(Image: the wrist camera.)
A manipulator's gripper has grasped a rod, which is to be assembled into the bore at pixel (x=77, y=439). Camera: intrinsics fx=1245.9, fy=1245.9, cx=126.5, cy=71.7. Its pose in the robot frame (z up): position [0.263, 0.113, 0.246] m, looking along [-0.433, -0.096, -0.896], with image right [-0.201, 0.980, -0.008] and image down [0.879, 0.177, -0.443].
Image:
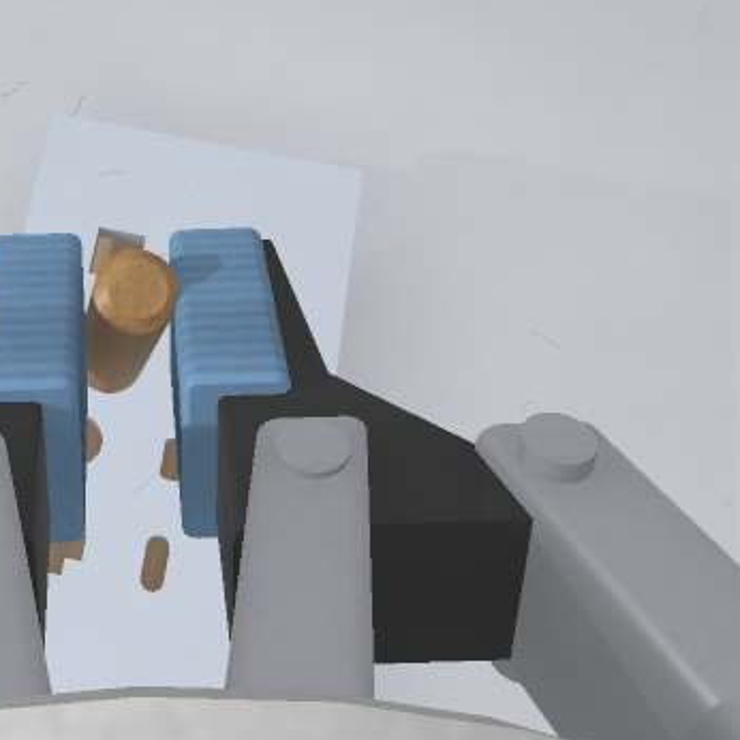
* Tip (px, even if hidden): (108, 360)
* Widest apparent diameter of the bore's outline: 52 px
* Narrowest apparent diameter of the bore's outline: 50 px
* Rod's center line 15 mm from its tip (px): (122, 326)
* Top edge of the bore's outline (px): (77, 413)
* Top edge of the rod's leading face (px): (108, 336)
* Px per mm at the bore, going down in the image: 6.6
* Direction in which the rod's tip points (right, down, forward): [-0.09, 0.40, 0.91]
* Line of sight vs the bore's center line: 10°
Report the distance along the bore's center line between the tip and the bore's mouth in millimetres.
Can't tell exactly when looking along the axis: probably 73 to 94 mm. A side view would settle it.
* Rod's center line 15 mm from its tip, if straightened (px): (104, 318)
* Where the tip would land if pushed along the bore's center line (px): (119, 483)
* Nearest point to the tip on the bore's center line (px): (41, 292)
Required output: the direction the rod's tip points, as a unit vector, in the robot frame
[-0.03, -0.11, -0.99]
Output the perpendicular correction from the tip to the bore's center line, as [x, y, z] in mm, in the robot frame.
[-5.2, -7.8, 0.0]
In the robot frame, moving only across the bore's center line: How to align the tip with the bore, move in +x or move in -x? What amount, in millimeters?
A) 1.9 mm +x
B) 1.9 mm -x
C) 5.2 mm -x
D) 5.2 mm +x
C
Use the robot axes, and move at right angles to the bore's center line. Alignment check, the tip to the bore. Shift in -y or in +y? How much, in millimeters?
7.8 mm -y
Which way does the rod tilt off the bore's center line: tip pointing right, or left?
Left
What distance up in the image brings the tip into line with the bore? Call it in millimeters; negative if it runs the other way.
6.6
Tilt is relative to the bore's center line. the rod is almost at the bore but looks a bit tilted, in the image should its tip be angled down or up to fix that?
its tip should be angled down.
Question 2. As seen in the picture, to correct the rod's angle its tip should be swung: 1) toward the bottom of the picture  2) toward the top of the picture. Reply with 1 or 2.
1
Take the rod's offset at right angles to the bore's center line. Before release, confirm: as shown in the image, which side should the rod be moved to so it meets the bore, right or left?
Left
